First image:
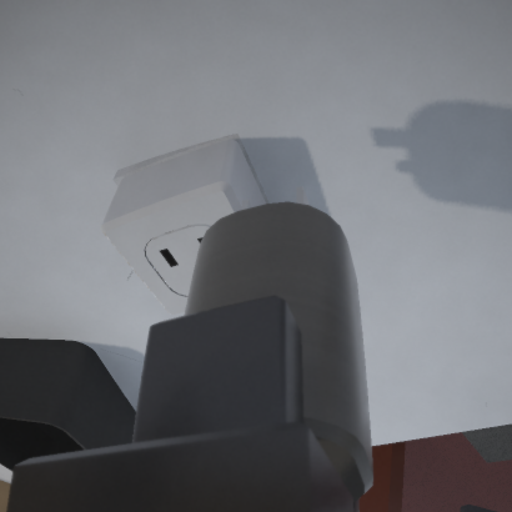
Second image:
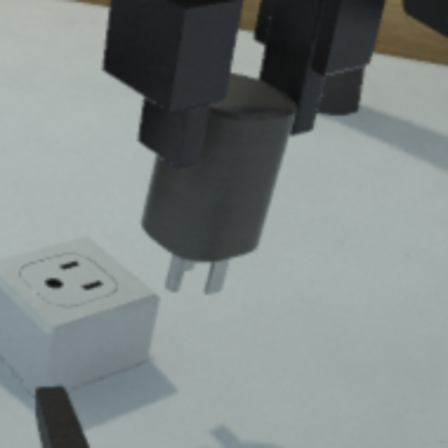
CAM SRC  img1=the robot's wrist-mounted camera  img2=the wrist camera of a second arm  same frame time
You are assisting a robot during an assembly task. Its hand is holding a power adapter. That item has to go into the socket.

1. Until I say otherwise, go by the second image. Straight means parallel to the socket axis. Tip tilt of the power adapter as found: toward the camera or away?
As found, the tip is tilted 2° toward the camera.
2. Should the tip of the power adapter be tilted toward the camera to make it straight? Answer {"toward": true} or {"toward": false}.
{"toward": false}
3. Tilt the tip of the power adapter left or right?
Right
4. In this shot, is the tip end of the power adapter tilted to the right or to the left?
It's tilted to the left.
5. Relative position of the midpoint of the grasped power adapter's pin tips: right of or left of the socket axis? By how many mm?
36.8 mm right
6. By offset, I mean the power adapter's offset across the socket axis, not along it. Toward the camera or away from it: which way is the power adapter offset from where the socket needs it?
Toward
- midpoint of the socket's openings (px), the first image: (195, 263)
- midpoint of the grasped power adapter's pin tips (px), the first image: (283, 219)
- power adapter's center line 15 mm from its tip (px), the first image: (281, 259)
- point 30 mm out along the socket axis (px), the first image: (181, 341)
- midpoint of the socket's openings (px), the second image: (68, 279)
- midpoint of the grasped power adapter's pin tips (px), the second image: (186, 285)
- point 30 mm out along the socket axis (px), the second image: (81, 200)
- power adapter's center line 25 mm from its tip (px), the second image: (203, 214)
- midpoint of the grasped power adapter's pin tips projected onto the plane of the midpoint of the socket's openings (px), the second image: (178, 322)
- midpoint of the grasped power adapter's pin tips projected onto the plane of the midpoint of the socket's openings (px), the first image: (283, 187)
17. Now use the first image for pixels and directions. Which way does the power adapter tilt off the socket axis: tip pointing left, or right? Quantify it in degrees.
1° right
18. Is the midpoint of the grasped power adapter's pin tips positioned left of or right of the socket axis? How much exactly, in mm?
21.6 mm right
